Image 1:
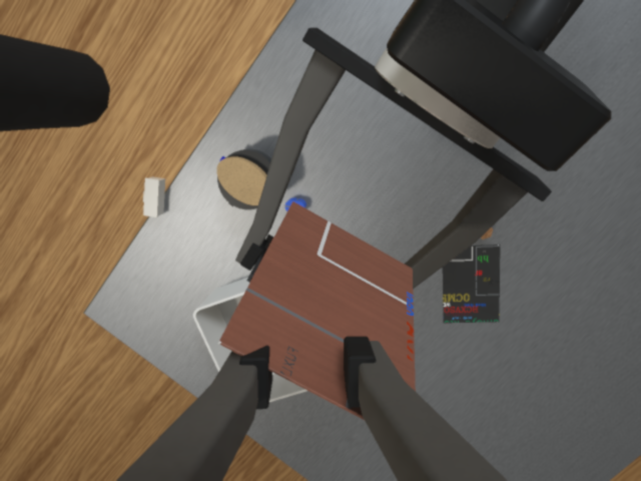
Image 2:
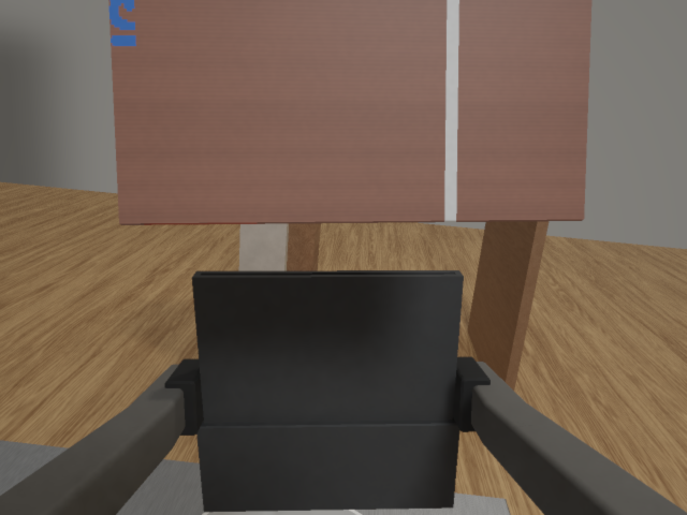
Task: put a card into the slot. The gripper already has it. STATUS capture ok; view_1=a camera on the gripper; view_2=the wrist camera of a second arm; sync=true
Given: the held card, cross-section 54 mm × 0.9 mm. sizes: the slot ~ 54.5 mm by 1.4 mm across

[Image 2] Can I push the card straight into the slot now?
No. Swing the card's back end 12° to the near side, pivoting on its tip. Roll it 3° clockwise, as seen from its back end. Shift the card 5 mm left and 47 mm to the far side. Then push it straight in.
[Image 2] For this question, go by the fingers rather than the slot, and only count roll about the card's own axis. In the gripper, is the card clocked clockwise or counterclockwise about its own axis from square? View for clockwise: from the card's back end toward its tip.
Clockwise
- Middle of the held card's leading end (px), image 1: [352, 235]
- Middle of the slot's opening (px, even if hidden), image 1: [302, 309]
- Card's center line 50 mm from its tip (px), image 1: [337, 309]
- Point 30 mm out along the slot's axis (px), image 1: [296, 339]
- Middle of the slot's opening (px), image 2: [328, 273]
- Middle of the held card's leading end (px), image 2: [358, 223]
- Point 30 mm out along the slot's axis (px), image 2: [328, 130]
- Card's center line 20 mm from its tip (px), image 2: [357, 45]
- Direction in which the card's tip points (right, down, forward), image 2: [0.01, 1.00, 0.09]
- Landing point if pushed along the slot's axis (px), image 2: [356, 393]
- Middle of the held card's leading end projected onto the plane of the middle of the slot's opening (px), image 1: [352, 221]
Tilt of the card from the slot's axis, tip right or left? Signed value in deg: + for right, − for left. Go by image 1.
5
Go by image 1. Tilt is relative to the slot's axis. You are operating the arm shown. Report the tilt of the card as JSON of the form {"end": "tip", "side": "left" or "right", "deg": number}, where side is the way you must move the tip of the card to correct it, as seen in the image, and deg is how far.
{"end": "tip", "side": "left", "deg": 5}
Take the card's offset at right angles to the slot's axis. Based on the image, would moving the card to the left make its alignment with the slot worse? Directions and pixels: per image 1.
No
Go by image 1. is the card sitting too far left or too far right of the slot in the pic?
too far right
